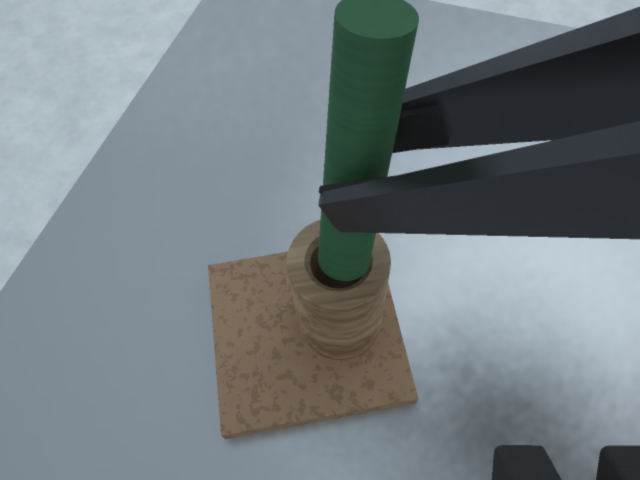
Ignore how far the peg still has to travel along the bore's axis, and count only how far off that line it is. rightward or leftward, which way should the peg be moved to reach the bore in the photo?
leftward
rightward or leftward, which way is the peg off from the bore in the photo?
rightward
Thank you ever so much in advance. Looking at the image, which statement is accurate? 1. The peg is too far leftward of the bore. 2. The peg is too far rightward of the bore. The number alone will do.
2
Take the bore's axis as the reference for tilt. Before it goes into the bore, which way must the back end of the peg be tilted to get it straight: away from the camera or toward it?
The back end must be tilted 8° toward the camera.
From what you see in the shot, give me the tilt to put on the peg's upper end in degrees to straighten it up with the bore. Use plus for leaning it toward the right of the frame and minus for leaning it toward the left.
-5°
